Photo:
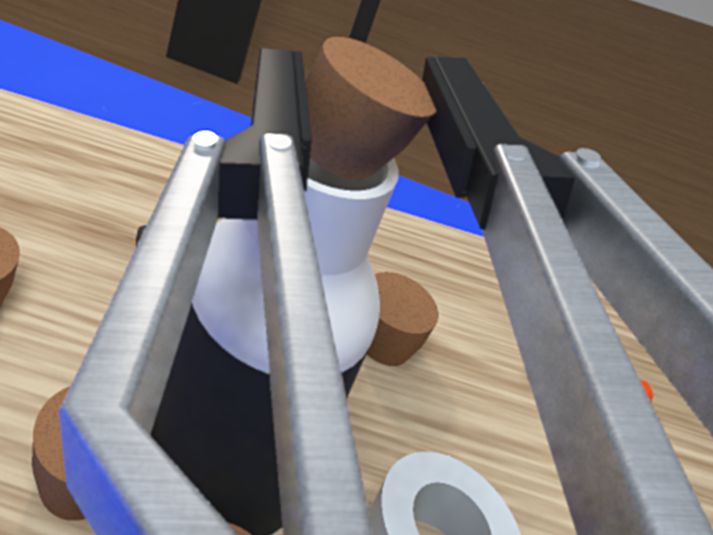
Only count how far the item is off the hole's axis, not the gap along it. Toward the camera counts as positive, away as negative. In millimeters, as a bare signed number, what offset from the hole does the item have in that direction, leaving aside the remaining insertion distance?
1.9
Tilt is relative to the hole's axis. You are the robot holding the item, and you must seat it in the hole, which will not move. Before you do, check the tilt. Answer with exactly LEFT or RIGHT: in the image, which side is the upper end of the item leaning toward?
RIGHT
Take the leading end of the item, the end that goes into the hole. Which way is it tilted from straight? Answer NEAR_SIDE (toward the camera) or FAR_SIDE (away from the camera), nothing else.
NEAR_SIDE
